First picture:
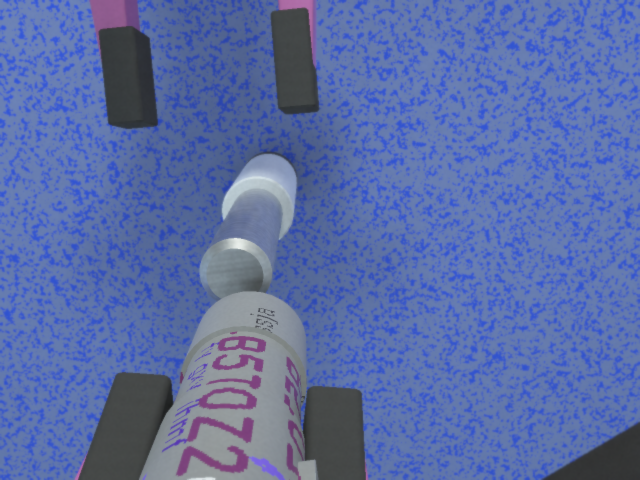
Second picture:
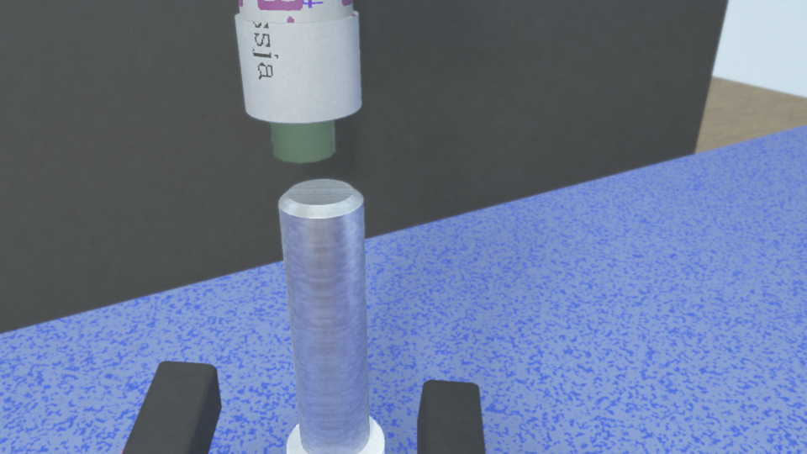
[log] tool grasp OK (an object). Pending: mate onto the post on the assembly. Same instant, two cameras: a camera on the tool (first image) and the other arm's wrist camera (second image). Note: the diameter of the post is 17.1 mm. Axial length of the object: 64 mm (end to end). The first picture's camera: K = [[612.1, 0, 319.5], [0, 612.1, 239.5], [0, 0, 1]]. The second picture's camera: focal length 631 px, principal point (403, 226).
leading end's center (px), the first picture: (251, 342)
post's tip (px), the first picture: (234, 275)
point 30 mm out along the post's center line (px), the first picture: (216, 327)
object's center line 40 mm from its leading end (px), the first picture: (230, 454)
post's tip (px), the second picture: (320, 191)
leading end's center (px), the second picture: (304, 107)
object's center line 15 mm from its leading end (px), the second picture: (298, 32)
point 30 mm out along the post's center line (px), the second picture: (311, 38)
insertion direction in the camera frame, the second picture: [0.00, 0.89, 0.45]
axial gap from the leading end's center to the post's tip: 14.3 mm
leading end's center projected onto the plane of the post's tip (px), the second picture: (308, 171)
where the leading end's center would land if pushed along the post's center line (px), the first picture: (256, 316)
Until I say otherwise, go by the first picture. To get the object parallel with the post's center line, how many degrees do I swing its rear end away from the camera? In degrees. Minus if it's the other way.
0
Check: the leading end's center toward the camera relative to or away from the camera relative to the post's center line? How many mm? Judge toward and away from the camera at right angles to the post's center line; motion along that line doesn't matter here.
away, 8.6 mm
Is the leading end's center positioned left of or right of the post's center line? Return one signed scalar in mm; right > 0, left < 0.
7.5
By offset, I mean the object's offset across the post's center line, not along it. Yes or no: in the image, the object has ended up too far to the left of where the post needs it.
No
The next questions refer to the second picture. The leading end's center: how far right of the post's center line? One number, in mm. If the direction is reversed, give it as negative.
-2.2
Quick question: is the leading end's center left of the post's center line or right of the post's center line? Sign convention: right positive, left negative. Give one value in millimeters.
-2.2
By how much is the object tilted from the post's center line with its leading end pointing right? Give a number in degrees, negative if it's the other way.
0
